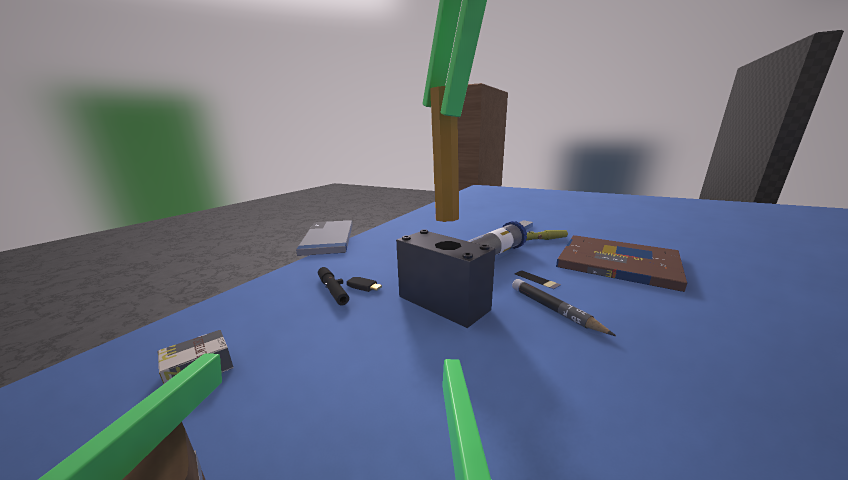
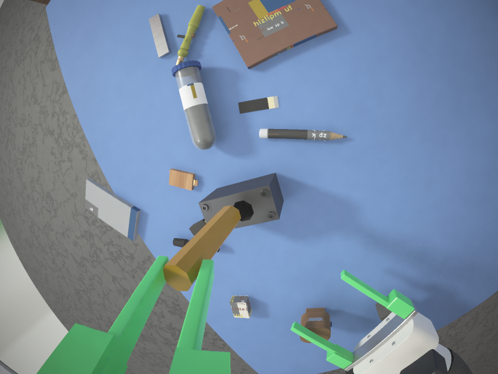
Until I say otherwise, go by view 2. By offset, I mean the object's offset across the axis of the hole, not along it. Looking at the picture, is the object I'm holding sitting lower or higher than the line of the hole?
higher
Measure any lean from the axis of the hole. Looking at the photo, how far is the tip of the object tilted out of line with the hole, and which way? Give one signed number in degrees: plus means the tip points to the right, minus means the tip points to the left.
2.4°
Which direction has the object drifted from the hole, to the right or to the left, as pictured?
It has drifted to the left.
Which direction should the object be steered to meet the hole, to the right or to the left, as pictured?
It should be steered to the right.
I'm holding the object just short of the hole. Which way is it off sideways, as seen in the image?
Left.
